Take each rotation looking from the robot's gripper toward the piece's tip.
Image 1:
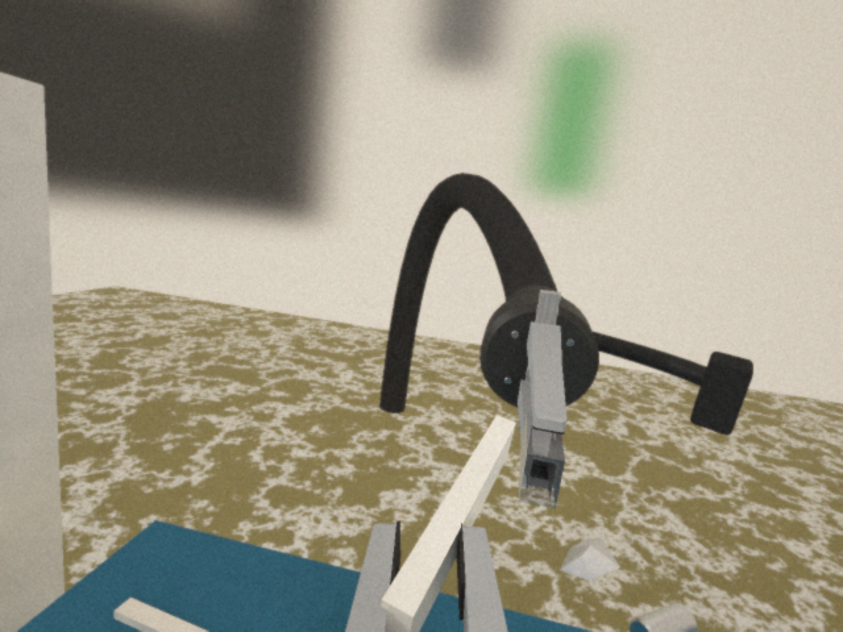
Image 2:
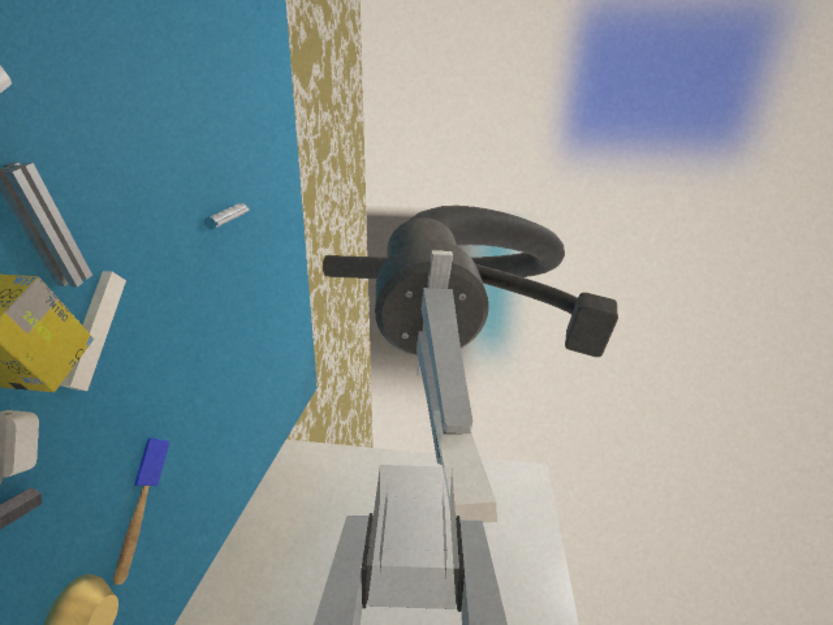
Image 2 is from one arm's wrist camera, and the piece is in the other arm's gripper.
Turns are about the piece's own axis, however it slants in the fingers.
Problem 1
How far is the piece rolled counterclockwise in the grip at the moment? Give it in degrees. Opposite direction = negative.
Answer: -9
